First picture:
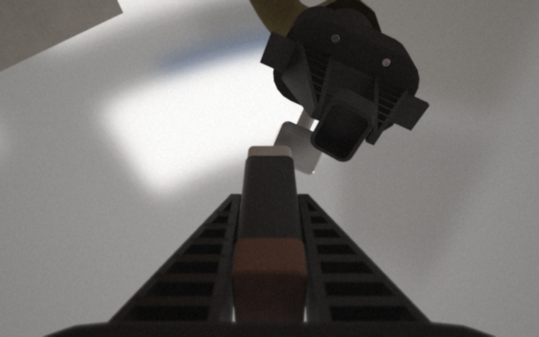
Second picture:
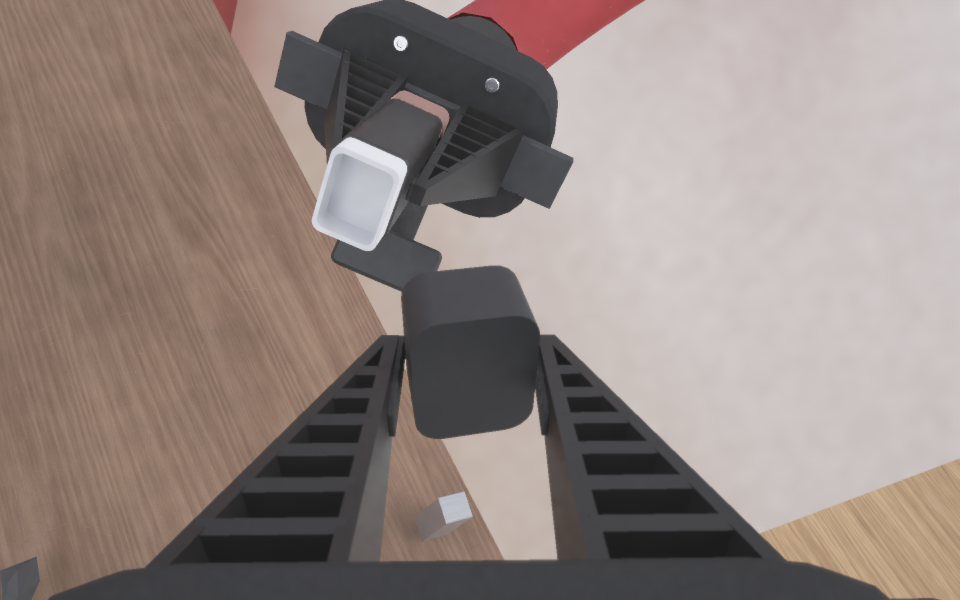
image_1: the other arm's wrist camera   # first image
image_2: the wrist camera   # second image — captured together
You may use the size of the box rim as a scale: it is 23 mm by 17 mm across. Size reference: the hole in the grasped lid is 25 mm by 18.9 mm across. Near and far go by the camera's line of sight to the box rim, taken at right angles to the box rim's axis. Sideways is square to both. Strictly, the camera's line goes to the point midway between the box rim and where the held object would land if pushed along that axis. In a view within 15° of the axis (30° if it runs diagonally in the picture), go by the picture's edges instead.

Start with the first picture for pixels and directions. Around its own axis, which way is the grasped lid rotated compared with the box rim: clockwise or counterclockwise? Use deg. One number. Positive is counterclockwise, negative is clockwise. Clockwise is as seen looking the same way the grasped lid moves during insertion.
22
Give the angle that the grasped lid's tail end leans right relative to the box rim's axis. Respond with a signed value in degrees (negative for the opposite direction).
21
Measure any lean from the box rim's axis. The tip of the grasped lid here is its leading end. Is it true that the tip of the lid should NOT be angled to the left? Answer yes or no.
yes
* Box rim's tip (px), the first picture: [269, 170]
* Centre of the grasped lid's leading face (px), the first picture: [339, 132]
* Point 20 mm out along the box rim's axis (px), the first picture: [269, 146]
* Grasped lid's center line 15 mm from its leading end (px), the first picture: [345, 119]
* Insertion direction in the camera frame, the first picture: [0.00, 0.54, -0.84]
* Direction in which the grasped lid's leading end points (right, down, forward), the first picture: [-0.36, 0.51, -0.78]
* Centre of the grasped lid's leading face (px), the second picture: [460, 327]
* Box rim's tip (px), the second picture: [354, 200]
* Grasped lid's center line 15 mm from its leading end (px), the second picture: [474, 378]
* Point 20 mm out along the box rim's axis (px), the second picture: [325, 233]
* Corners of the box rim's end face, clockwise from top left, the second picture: [333, 142], [402, 172], [372, 254], [309, 227]
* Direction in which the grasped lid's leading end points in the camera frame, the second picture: [-0.20, -0.60, 0.78]
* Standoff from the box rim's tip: 31 mm
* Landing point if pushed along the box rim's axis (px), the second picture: [480, 261]
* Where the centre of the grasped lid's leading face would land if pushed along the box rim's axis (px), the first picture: [352, 167]
